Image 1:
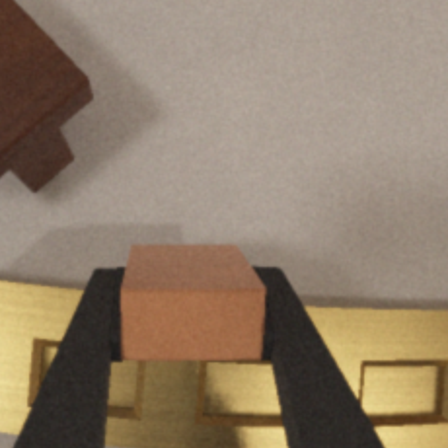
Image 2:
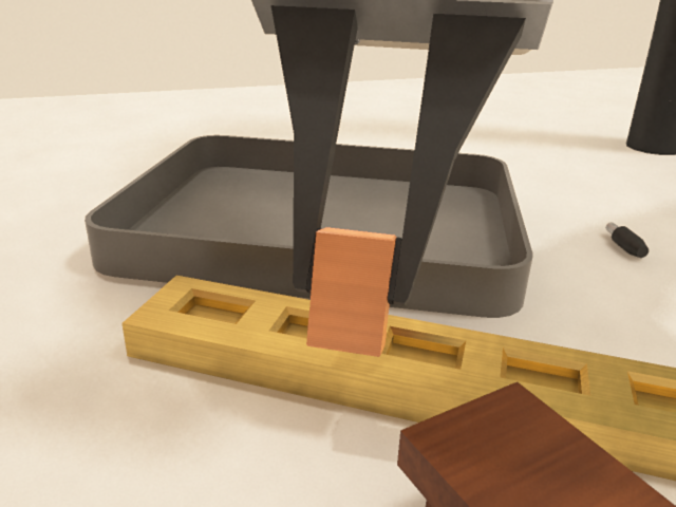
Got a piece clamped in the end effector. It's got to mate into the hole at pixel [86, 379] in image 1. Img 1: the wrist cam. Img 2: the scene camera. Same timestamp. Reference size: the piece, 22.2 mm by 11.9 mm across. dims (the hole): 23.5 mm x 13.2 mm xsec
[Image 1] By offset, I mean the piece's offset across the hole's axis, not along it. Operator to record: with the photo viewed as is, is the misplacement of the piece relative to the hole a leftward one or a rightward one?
Rightward
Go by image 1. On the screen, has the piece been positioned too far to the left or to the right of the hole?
It has been positioned too far to the right.
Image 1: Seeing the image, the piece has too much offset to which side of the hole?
The right
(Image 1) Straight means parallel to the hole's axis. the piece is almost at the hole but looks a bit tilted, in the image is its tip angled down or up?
its tip is angled up.
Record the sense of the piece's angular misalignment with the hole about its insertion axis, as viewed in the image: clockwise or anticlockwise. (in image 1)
anticlockwise
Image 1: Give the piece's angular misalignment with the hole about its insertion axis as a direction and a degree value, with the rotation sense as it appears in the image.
anticlockwise 5 deg
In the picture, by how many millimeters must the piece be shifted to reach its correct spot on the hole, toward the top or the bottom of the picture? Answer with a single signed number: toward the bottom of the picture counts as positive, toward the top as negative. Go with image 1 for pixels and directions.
+25.1 mm
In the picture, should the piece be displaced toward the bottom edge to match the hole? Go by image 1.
Yes
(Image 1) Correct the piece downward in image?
Yes
